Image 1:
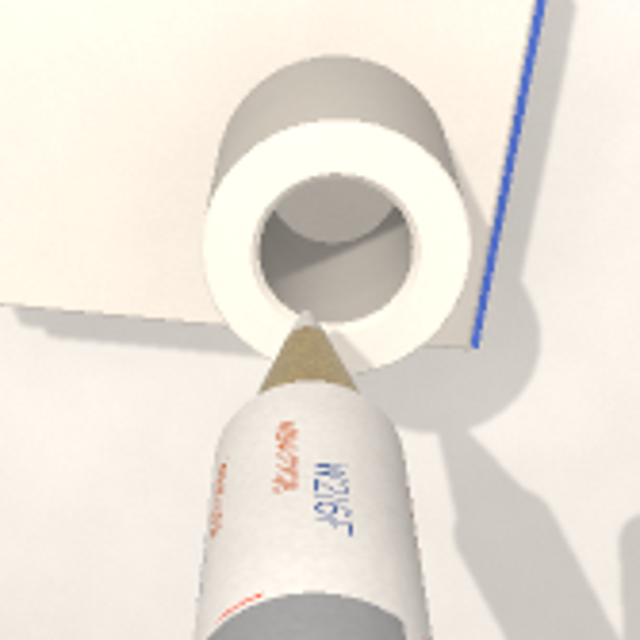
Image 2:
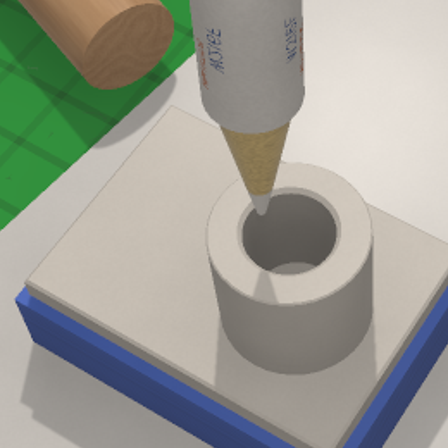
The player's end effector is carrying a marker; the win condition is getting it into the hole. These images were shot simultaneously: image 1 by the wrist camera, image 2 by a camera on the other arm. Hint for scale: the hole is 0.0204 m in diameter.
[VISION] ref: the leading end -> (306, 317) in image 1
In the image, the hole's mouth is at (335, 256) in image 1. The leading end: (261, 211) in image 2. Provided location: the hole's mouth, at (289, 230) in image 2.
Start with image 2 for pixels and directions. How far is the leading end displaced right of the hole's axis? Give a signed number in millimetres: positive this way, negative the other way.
-5
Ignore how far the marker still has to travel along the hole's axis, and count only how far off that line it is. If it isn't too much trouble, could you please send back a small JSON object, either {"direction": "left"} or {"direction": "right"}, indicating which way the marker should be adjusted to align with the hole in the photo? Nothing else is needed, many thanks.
{"direction": "right"}
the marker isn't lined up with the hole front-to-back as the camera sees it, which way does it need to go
back, away from the camera
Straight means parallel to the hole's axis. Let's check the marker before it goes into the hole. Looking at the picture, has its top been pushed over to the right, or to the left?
Right
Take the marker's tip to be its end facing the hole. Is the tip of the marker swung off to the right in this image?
No.
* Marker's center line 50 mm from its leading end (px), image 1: (310, 524)
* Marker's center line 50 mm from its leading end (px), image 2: (250, 53)
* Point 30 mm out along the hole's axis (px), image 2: (280, 150)
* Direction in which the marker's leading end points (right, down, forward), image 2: [0.00, 0.57, 0.82]
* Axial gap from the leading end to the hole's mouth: 11 mm
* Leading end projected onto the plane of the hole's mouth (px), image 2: (265, 238)
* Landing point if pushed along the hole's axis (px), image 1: (307, 283)
